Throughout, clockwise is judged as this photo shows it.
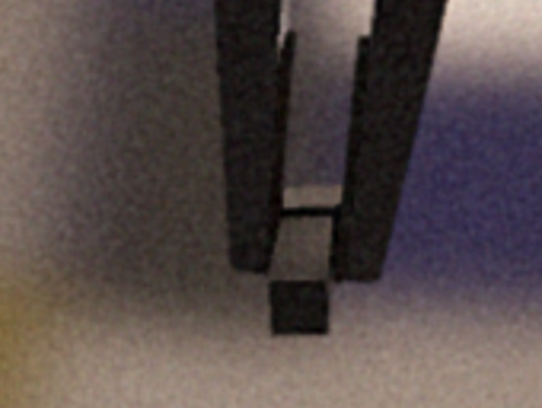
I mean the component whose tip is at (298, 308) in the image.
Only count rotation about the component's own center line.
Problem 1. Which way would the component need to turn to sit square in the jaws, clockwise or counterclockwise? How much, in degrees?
clockwise, 8°
